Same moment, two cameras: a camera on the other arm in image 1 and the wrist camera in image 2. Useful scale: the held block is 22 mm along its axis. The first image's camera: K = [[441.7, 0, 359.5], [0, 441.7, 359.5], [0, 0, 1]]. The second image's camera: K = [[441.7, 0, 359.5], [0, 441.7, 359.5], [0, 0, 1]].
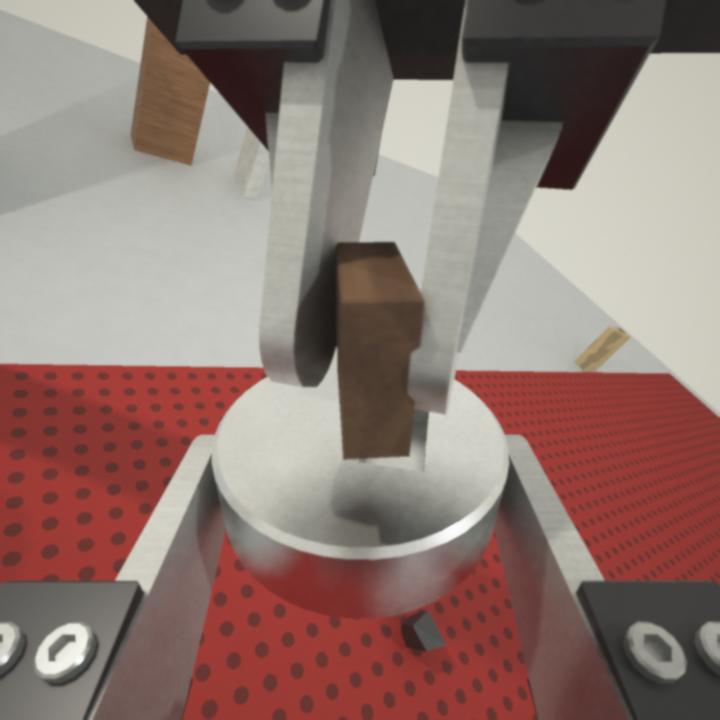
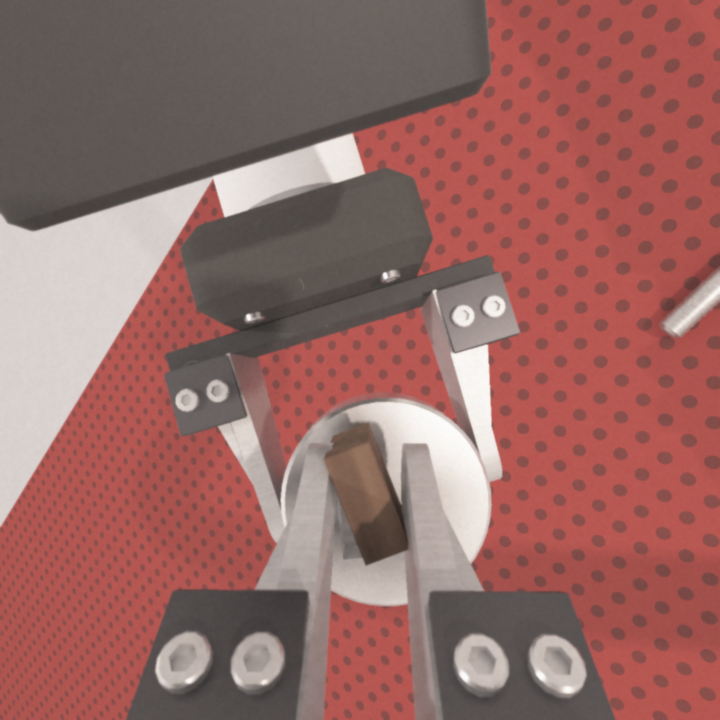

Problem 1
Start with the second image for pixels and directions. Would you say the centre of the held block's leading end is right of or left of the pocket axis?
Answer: right
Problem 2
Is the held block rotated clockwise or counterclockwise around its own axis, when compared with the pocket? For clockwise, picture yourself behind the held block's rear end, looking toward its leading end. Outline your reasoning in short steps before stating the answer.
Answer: Across its leading end, its midline runs from (349, 477) to (385, 463)
Matched to the pocket, that would run from (348, 472) to (386, 468)
So it's rolled about 15° counterclockwise
Final answer: counterclockwise
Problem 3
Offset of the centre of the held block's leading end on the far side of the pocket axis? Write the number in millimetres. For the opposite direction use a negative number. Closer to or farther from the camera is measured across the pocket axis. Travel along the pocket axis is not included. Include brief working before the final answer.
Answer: The second image: leading end at (367, 470), pocket at (359, 513)
The first image: leading end at (368, 411), pocket at (398, 424)
Let g be the gap along the axis, d the offset away from the second image's camera, and s the offset to the right in the second image
s ≈ 1.5 mm
In the second image it looks -9.3 mm out along the axis: 0.35 g + 0.94 d - 0.02 s = -9.3
In the first image it looks 1.5 mm out along the axis: 0.77 g + 0.62 d + 0.13 s = 1.5
Solving: g = 13.8 mm, d = -15.0 mm
Final answer: -15.0
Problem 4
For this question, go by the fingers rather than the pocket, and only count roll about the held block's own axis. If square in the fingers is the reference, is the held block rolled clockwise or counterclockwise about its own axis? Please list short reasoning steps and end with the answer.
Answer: Across its leading end, its midline runs from (349, 477) to (385, 463)
Square in the fingers, that would run from (348, 470) to (386, 470)
So it's rolled about 21° counterclockwise
Final answer: counterclockwise
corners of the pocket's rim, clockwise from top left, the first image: (378, 387), (431, 393), (423, 471), (358, 462)
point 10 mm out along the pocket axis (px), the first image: (401, 380)
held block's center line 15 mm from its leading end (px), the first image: (371, 318)
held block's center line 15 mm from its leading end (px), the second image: (367, 491)
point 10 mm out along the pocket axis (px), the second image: (359, 529)
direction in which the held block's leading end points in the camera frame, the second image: [0.02, -0.02, 1.00]
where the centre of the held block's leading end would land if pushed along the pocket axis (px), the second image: (367, 455)
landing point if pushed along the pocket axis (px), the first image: (366, 478)
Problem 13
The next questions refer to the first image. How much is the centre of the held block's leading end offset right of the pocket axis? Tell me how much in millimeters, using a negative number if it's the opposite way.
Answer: -5.0
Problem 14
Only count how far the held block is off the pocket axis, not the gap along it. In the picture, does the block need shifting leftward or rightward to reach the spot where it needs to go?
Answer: It needs shifting rightward.
